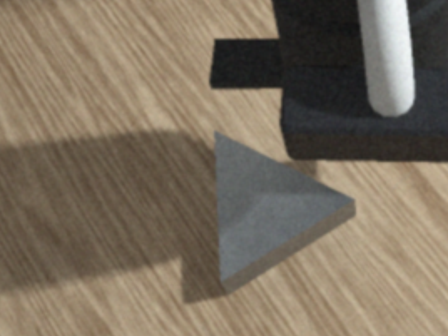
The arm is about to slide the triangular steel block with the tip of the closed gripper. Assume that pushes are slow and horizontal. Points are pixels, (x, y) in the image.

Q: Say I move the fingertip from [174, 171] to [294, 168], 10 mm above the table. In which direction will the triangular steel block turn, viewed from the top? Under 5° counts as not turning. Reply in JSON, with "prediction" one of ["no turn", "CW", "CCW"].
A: {"prediction": "CW"}
